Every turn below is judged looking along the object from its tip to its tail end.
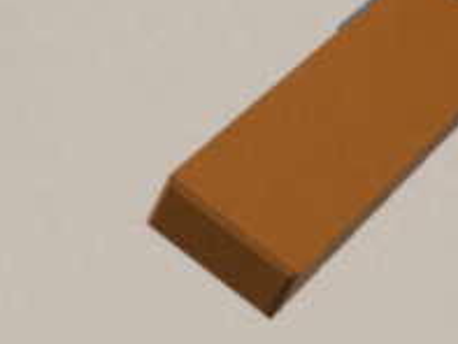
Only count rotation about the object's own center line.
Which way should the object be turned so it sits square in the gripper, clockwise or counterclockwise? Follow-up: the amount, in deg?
Counterclockwise, 25°

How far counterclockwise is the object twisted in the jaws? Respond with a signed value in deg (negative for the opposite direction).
-25
